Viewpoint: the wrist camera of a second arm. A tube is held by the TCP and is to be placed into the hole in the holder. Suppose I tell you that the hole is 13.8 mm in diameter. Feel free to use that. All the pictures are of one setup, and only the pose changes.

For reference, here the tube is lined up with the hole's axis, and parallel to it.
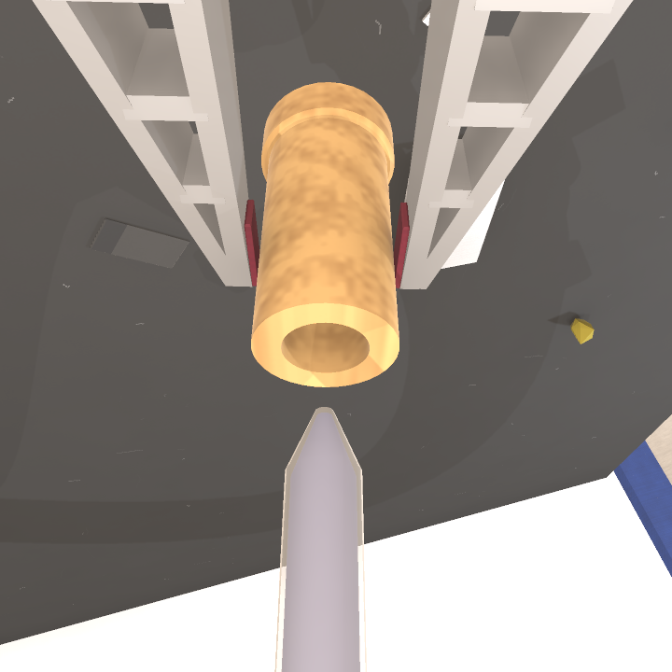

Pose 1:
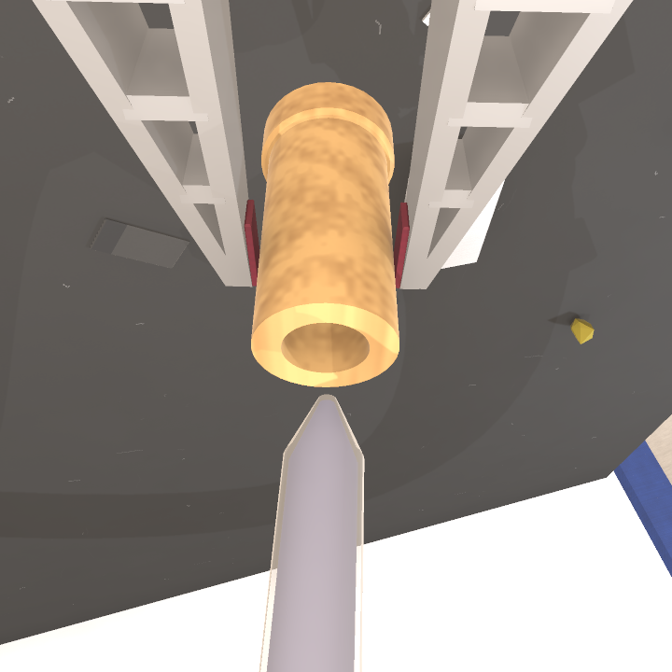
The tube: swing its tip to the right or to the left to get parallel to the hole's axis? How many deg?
2° left
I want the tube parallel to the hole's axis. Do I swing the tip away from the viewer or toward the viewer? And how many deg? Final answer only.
7° toward
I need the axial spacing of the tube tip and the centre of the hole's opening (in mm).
11.2

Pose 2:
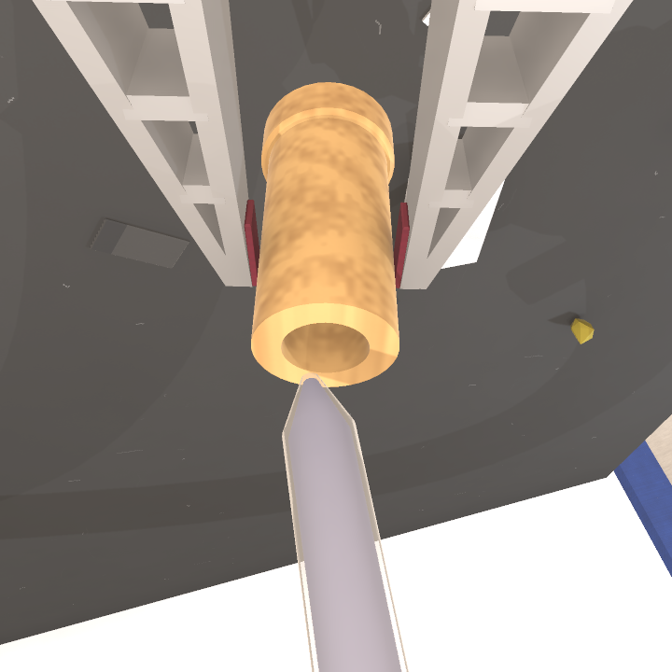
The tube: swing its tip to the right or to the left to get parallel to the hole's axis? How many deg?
9° right
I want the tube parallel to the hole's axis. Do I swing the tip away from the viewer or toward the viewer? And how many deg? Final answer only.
5° toward
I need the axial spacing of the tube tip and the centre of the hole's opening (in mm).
5.0

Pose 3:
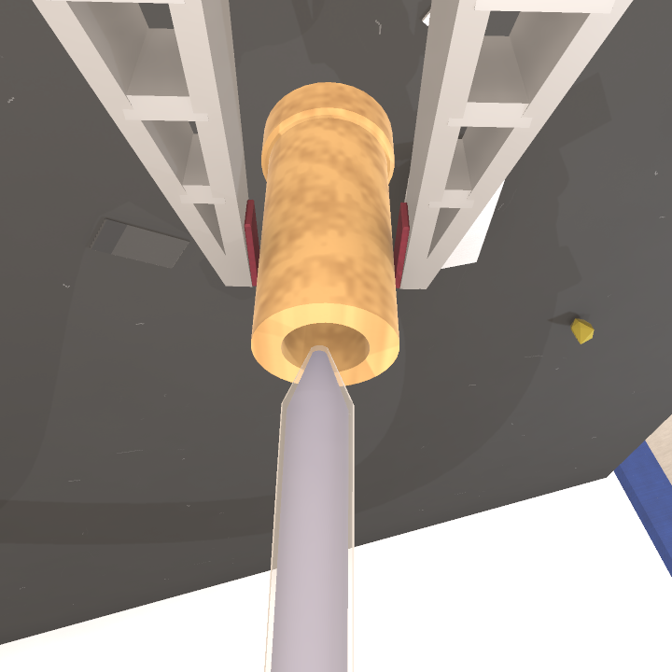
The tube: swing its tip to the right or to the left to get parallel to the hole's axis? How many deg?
1° left
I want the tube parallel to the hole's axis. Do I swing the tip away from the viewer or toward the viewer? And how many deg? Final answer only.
5° away
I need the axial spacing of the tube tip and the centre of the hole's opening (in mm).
1.3

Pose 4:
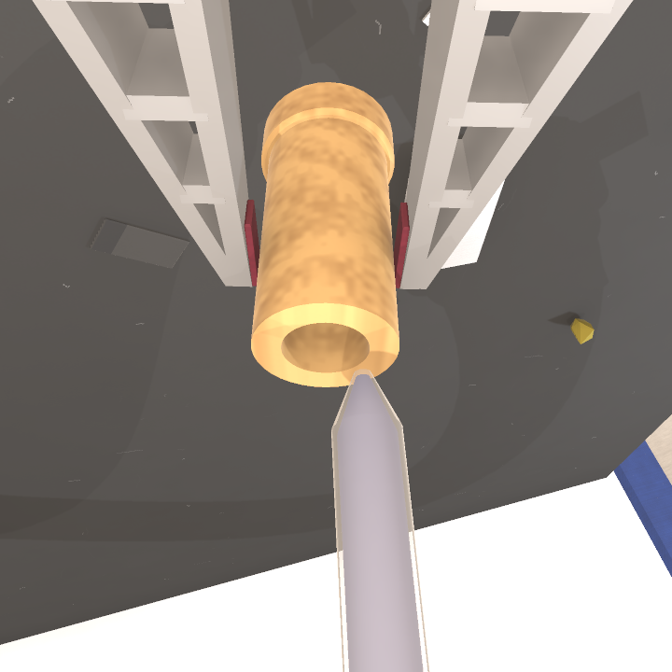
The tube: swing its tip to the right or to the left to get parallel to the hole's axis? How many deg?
3° right
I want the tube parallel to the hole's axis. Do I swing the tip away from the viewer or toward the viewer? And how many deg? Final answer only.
4° away
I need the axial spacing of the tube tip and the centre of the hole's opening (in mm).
2.9

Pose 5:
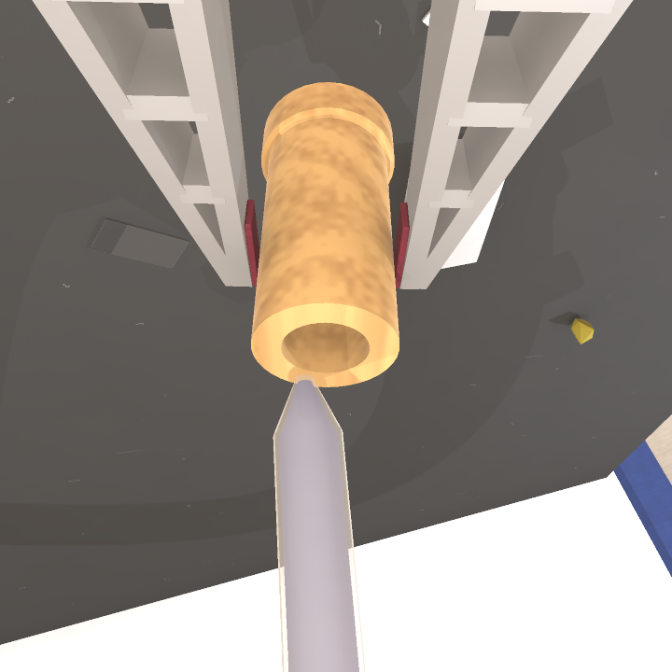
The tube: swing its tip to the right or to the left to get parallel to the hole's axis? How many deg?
5° right
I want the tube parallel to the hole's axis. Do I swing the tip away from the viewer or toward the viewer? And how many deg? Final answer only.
6° away
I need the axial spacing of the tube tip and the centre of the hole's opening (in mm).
2.6
